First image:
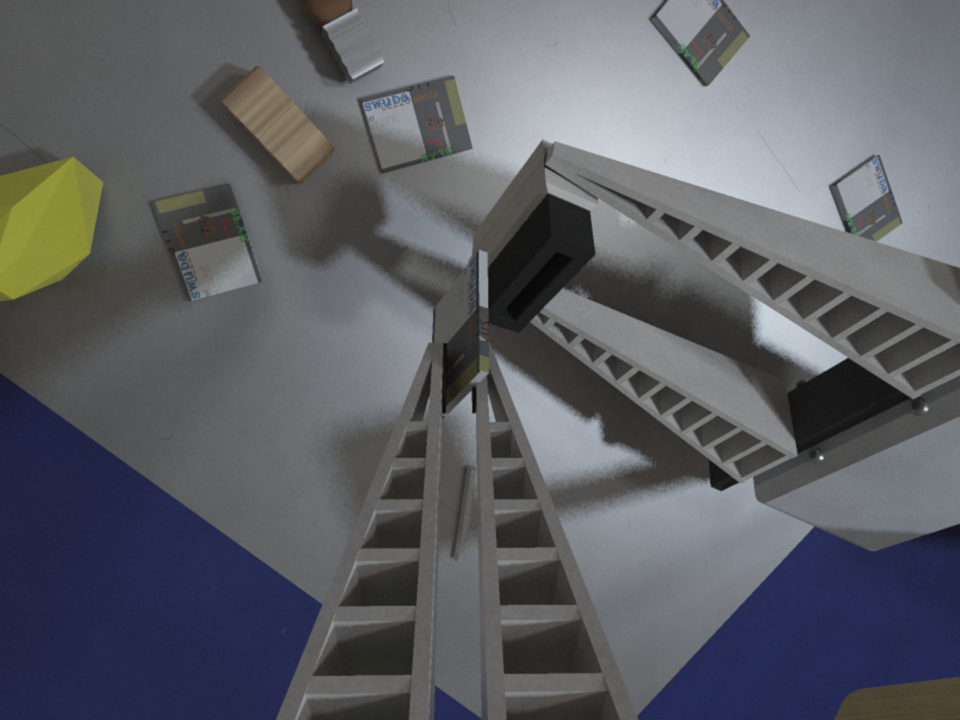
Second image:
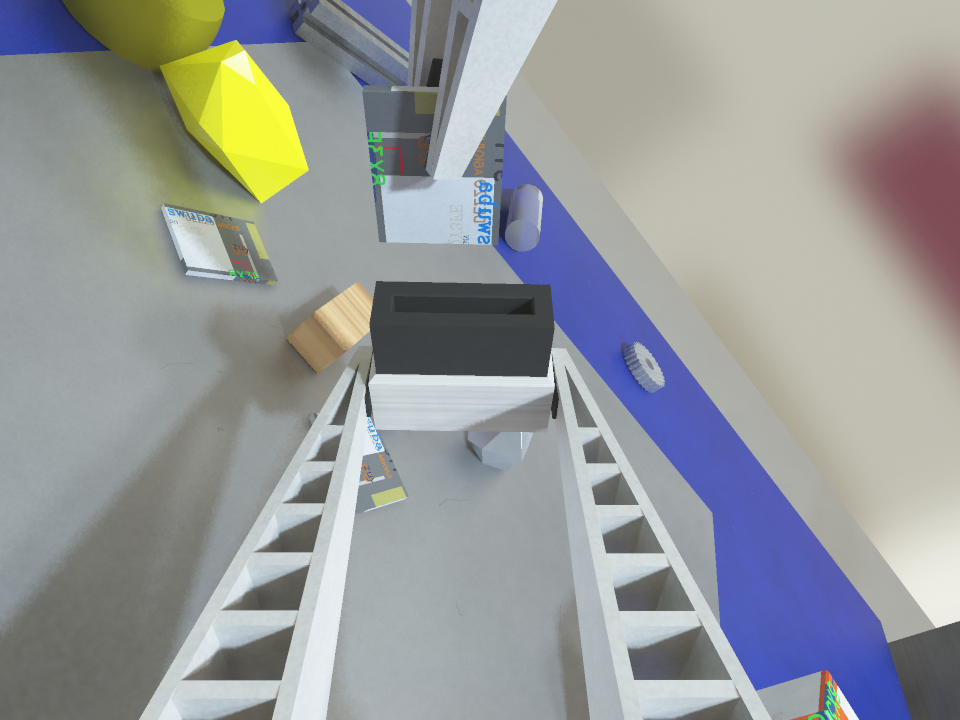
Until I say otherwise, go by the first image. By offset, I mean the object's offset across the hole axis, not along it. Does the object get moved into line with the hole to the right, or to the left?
right
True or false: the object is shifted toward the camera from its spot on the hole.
True
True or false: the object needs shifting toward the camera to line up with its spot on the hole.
False
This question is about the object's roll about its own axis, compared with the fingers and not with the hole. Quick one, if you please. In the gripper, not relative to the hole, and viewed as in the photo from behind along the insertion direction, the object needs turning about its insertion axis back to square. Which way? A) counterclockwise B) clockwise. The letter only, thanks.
A
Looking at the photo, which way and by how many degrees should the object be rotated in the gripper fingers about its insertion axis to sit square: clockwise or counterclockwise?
counterclockwise, 26°
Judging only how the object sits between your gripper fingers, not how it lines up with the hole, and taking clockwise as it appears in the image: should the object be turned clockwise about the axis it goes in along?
No
